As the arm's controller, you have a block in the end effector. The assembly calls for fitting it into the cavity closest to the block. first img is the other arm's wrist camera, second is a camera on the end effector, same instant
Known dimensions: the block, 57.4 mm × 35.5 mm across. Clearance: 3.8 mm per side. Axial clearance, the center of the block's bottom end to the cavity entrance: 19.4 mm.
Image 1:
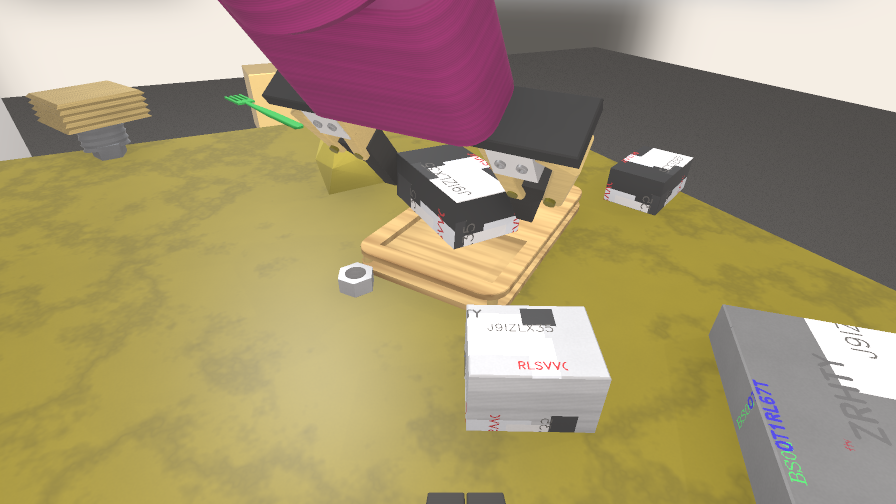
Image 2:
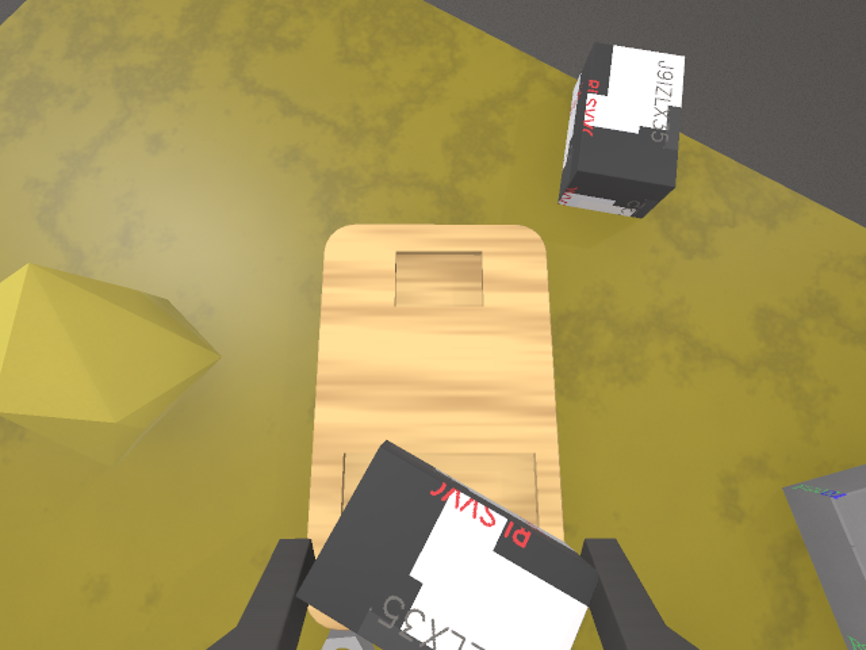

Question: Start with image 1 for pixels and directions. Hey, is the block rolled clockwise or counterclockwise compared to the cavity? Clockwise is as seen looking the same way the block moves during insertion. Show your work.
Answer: Across its leading end, its midline runs from [422, 219] to [483, 204]
Matched to the cavity, that would run from [435, 227] to [470, 198]
So it's rolled about 29° clockwise
Answer: clockwise
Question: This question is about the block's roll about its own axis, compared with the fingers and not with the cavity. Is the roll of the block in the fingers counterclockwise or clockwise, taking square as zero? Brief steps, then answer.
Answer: Across its leading end, its midline runs from [422, 219] to [483, 204]
Square in the fingers, that would run from [435, 227] to [470, 198]
So it's rolled about 29° clockwise
Answer: clockwise
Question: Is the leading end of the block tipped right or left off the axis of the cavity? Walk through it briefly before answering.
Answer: Leading end at [454, 212]
20 mm back along its center line: [456, 175]
If it were straight, that would be at [454, 174]
The difference has a component of 1.8 px right
At about 2.11 px/mm, that's 1.8 / 2.11 = 0.9 mm
Its tail end leans asin(0.9 / 20) = 3° that way, so its leading end points left
Answer: left
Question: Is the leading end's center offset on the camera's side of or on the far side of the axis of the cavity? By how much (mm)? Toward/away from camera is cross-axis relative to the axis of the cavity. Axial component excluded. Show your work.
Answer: Image 1: leading end at [454, 212], cavity at [454, 242]
Image 2: leading end at [443, 549], cavity at [439, 521]
Let g be the gap along the axis, d the offset away from image 1's camera, and s the offset to the right in image 1
s ≈ -0.5 mm
In image 1 it looks 15.3 mm out along the axis: 0.85 g + 0.53 d = 15.3
In image 2 it looks 6.9 mm out along the axis: 0.24 g - 0.88 d - 0.4 s = 6.9
Solving: g = 19.4 mm, d = -2.3 mm
Answer: 2.3 mm to the camera's side
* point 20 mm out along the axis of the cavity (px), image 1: [455, 209]
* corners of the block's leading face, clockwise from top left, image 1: [396, 194], [454, 182], [517, 231], [453, 249]
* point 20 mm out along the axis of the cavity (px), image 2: [441, 541]
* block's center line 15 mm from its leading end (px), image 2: [448, 570]
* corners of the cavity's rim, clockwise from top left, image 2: [343, 453], [535, 453], [542, 595], [337, 595]
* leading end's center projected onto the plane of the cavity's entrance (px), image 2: [441, 529]
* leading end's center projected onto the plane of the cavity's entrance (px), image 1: [453, 245]
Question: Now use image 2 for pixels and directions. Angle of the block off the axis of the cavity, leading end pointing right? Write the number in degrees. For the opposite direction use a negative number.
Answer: -3
